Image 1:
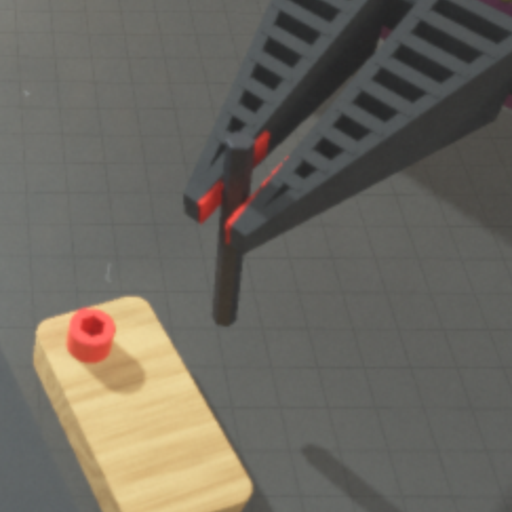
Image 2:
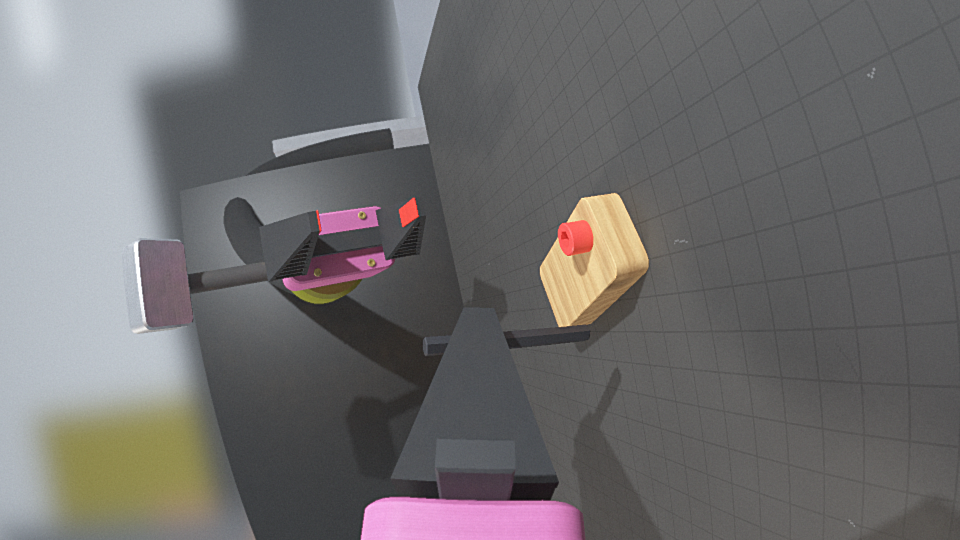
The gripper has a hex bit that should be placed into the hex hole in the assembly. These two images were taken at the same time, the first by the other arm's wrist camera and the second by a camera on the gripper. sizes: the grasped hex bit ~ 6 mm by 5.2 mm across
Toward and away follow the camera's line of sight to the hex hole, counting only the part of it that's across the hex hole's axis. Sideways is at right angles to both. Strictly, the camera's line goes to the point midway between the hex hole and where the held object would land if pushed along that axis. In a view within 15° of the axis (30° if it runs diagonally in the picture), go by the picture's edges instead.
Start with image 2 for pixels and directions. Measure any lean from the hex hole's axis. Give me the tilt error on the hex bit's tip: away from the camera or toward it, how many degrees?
Away from the camera, 6°
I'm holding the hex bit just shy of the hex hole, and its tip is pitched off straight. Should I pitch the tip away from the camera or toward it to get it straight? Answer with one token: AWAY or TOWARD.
TOWARD
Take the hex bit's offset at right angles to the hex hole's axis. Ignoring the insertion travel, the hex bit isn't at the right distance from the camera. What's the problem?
It's too close to the camera.
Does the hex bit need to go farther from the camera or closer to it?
Farther from the camera, by 1.3 mm.
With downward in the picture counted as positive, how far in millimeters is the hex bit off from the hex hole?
+32.9 mm
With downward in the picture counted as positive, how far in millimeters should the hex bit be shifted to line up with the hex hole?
-32.9 mm
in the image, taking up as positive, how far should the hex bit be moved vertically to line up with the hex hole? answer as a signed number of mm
+32.9 mm
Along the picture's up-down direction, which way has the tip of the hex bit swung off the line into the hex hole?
Downward
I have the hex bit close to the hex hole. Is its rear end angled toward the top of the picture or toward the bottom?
Top
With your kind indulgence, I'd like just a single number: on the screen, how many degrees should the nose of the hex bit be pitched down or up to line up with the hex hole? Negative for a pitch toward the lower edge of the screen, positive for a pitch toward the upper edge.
+9°
